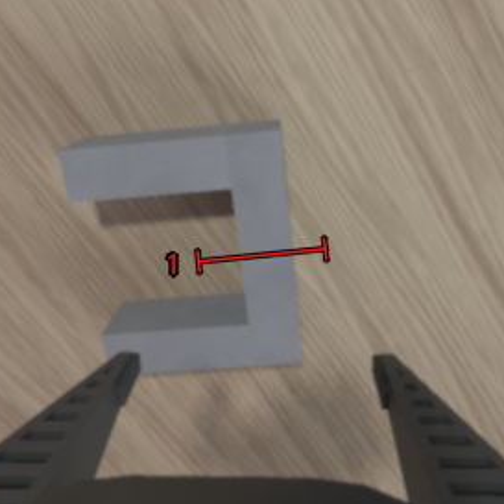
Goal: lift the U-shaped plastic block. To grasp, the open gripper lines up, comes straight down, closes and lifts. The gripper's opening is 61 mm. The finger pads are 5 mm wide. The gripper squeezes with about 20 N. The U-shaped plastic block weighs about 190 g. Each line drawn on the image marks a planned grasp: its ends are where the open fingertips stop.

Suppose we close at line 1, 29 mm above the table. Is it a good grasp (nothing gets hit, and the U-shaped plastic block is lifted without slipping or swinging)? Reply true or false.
true
